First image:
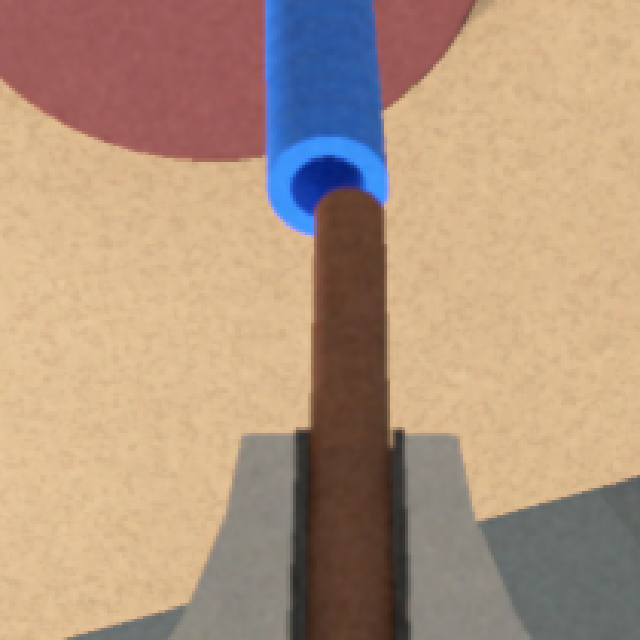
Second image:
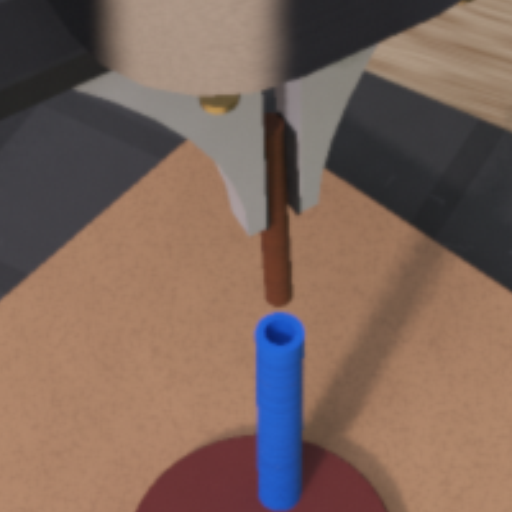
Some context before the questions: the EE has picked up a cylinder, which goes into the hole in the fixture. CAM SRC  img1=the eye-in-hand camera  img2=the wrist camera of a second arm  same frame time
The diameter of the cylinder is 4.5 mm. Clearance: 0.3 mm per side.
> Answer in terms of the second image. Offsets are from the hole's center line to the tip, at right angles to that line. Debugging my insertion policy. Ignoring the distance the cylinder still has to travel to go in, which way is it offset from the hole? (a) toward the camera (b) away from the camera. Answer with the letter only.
b
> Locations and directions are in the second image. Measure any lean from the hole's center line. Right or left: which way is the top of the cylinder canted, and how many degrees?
Left, 2.1 degrees
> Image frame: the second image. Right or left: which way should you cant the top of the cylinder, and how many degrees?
Right, 2.1 degrees
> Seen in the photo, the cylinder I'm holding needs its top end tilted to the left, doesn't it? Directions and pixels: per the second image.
No
